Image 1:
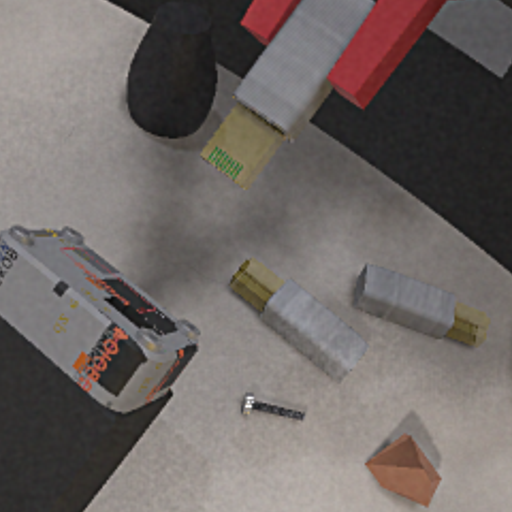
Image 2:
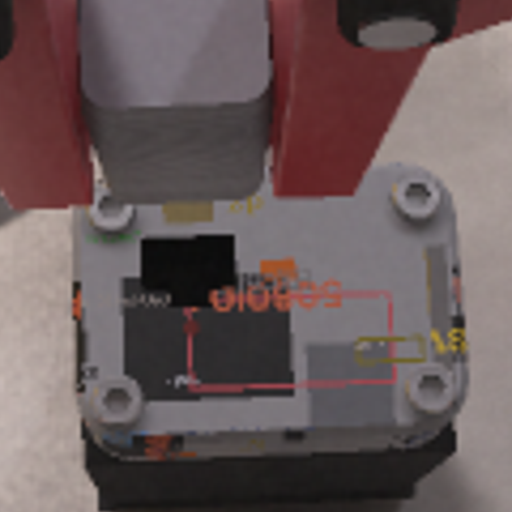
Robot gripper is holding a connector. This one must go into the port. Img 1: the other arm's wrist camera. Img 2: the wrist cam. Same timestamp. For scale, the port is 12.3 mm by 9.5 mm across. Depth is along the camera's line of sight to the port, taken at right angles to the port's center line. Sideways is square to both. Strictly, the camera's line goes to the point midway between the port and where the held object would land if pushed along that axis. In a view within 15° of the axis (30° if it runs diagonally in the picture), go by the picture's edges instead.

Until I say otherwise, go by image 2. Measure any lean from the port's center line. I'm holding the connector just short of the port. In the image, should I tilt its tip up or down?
Down
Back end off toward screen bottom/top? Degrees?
Toward screen bottom, 6°
